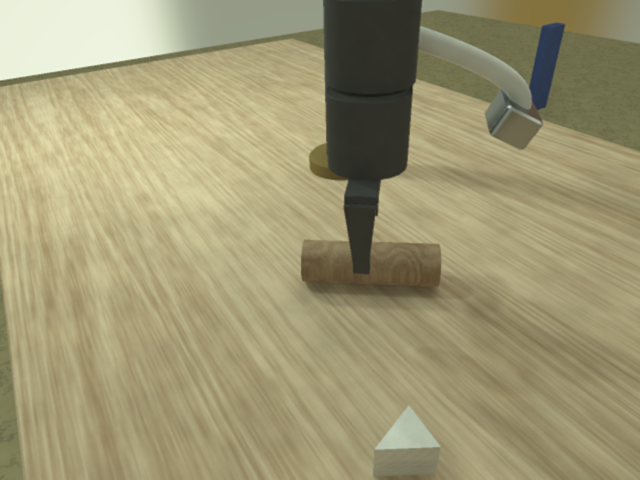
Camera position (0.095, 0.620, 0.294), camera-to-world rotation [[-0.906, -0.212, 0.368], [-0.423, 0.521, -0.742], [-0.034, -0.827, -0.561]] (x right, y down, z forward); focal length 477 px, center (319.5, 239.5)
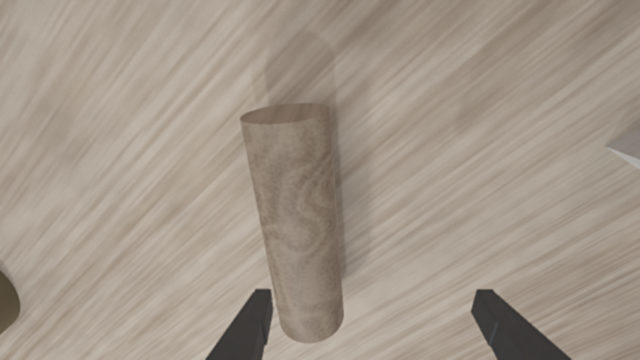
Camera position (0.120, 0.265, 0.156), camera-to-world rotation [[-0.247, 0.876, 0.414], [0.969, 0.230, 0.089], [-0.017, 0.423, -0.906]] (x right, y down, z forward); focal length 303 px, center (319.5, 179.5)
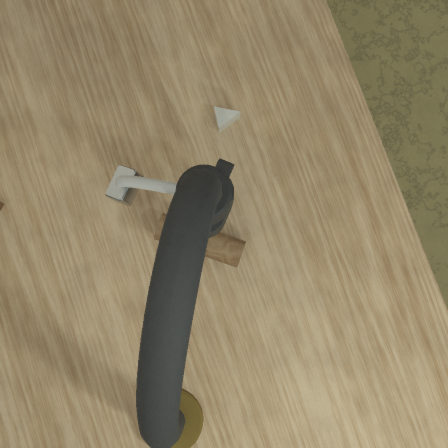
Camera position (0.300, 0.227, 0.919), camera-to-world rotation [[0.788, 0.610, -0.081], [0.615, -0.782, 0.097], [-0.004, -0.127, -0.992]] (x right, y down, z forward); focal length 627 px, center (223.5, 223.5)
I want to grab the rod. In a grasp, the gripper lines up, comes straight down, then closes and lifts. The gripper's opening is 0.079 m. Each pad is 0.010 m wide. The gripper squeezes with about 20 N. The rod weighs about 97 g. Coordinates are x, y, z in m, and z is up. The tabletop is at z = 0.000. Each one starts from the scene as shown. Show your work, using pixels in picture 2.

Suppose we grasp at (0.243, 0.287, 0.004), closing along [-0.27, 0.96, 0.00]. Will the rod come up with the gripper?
Open fingertips: (248, 256) and (373, 255)
Their height above the table: 0.004 m
Way in: clear.
The fingers overlap it by 0.036 m from their tips.
Width at the pads: 0.040 m
Once gripped, the pads press on it about 5° from head-on.
Weight: about 97 g
Center of mass: (300, 229), 0.031 m horizontally from the middle of where it's gripped
The pads can hold that.
Answer: Yes.

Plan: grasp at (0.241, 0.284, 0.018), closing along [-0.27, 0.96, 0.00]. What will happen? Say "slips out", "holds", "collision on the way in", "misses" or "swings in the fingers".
Open fingertips: (238, 269) and (374, 268)
Their height above the table: 0.018 m
Way in: clear.
The fingers overlap it by 0.022 m from their tips.
Width at the pads: 0.040 m
Once gripped, the pads press on it head-on.
Weight: about 97 g
Center of mass: (300, 229), 0.028 m horizontally from the middle of where it's gripped
The pads can hold that.
Answer: holds

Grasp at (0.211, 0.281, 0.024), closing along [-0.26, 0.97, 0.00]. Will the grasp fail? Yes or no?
Open fingertips: (237, 232) and (387, 232)
Their height above the table: 0.024 m
Way in: clear.
The fingers overlap it by 0.017 m from their tips.
Width at the pads: 0.039 m
Once gripped, the pads press on it about 10° from head-on.
Weight: about 97 g
Center of mass: (300, 229), 0.001 m horizontally from the middle of where it's gripped
The pads can hold that.
Answer: No

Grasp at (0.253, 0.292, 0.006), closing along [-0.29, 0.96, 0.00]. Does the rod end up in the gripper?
Open fingertips: (253, 274) and (377, 271)
Their height above the table: 0.006 m
Way in: clear.
The fingers overlap it by 0.034 m from their tips.
Width at the pads: 0.040 m
Once gripped, the pads press on it head-on.
Weight: about 97 g
Center of mass: (300, 229), 0.043 m horizontally from the middle of where it's gripped
The pads can hold that.
Answer: Yes
